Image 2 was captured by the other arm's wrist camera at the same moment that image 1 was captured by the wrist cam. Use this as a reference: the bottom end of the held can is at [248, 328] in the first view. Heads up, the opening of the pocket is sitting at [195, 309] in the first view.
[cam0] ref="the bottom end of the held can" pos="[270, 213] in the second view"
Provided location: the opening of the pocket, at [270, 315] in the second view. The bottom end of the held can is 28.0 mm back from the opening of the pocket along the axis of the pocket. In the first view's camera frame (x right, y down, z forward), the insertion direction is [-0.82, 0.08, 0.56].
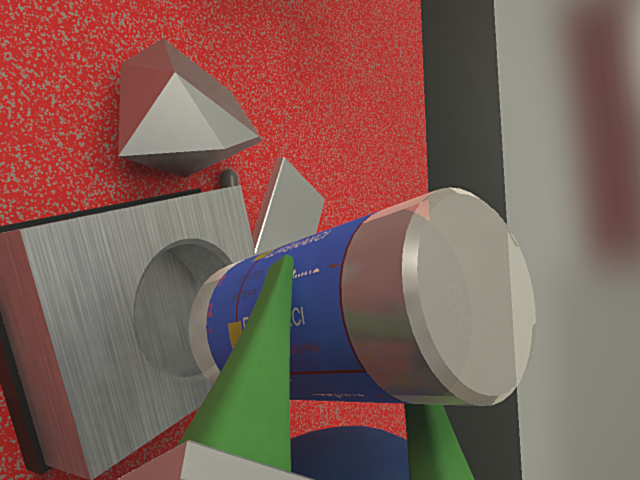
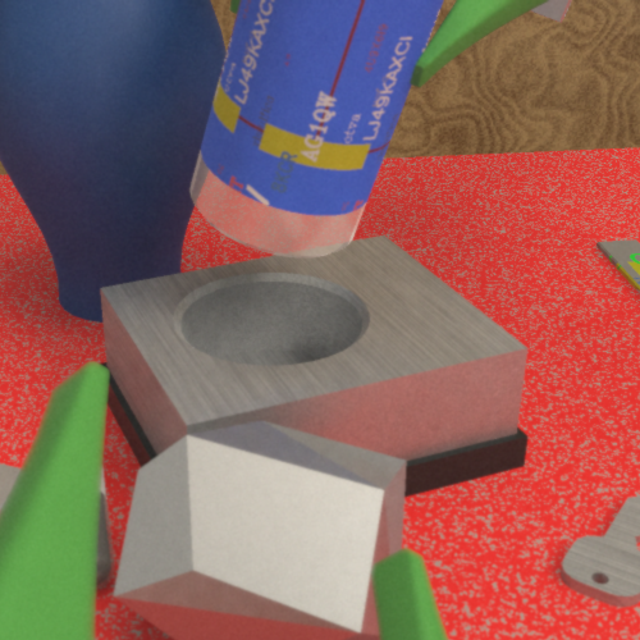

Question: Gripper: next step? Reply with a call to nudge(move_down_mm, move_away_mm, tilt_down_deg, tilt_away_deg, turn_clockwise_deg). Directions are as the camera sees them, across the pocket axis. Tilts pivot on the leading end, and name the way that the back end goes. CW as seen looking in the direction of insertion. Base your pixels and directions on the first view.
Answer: nudge(-6.9, 0.3, 6, 16, 0)
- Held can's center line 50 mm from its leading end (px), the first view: [342, 313]
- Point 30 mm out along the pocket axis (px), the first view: [253, 309]
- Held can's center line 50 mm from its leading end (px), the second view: [326, 43]
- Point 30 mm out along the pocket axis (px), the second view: [270, 217]
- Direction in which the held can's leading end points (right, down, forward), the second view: [-0.23, 0.78, 0.58]
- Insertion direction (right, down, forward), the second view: [0.04, 0.87, 0.49]
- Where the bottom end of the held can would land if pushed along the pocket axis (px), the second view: [271, 304]
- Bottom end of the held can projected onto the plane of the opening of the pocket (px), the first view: [194, 327]

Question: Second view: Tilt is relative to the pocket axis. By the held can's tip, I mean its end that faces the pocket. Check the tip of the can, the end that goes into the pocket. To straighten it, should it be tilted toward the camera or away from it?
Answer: Toward the camera

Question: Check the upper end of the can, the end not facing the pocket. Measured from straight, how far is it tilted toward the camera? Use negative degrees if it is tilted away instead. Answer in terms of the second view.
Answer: 6°

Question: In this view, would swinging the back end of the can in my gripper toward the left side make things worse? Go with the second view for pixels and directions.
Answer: No
